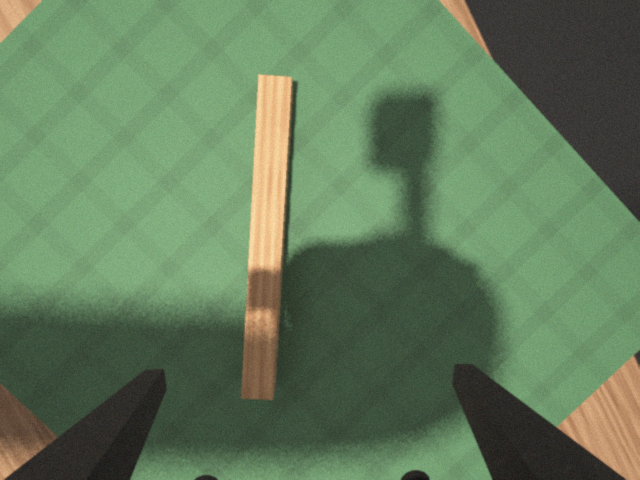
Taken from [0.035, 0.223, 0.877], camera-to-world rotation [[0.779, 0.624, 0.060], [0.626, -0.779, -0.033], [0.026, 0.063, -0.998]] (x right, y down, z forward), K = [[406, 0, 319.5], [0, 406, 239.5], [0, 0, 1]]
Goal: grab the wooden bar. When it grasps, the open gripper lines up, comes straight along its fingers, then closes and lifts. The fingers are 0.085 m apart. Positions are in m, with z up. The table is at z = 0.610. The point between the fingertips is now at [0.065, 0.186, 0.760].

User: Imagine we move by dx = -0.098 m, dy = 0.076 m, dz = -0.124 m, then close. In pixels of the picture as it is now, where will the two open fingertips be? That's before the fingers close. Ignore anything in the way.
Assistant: [186, 87] and [333, 87]

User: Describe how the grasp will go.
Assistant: The fingers miss it, and close on air.

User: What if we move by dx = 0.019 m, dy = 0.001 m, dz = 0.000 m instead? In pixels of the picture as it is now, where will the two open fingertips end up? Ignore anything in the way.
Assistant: [220, 414] and [504, 408]

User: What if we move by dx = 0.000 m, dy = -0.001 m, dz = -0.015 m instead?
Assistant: [178, 363] and [434, 359]

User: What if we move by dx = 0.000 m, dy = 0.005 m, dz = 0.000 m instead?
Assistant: [174, 365] and [461, 360]
